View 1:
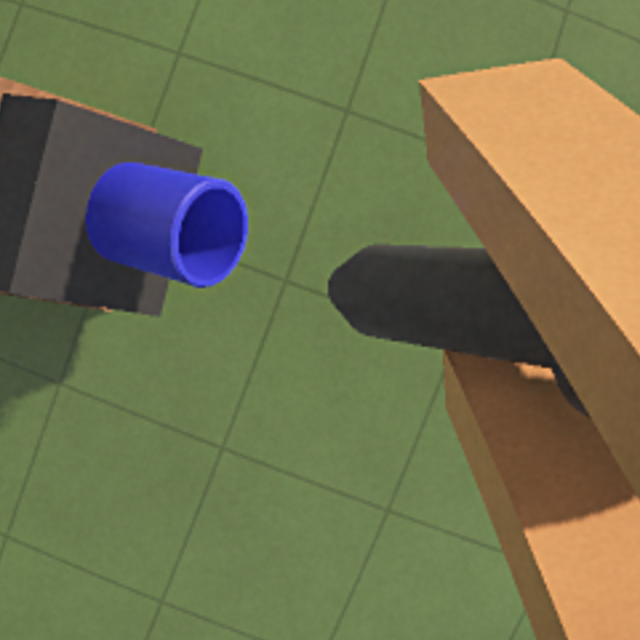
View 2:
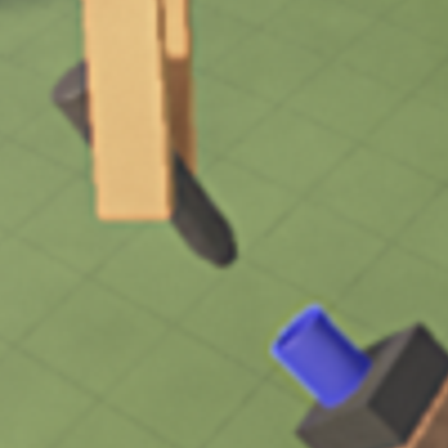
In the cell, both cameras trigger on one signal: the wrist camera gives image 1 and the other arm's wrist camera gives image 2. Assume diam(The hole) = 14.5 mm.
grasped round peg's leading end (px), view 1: (346,287)
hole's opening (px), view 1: (212,234)
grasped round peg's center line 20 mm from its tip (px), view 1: (437,297)
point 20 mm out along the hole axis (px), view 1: (313,260)
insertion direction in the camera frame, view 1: [-0.68, -0.21, 0.70]
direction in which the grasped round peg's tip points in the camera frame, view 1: [-0.39, -0.05, 0.92]
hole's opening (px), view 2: (294,329)
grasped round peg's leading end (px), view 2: (228,260)
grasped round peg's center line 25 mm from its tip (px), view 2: (175,190)
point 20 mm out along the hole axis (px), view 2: (241,275)
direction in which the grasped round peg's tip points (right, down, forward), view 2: [0.55, 0.59, 0.60]
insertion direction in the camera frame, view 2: [0.71, 0.65, 0.25]
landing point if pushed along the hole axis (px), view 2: (294,325)
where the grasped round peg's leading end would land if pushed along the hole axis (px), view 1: (219,252)

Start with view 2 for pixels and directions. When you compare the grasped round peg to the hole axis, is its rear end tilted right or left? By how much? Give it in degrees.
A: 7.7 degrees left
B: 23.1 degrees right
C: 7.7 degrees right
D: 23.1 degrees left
C

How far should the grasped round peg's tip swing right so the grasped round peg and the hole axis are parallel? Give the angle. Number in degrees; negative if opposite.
+7.7

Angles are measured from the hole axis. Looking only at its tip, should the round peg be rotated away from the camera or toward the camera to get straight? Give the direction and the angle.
Toward the camera, 21.3°

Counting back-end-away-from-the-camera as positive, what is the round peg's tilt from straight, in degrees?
-21.3 degrees

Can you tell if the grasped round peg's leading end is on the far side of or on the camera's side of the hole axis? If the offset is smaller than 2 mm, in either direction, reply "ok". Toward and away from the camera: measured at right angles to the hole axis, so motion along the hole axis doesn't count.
far side

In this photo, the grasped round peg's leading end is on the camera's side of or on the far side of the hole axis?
far side
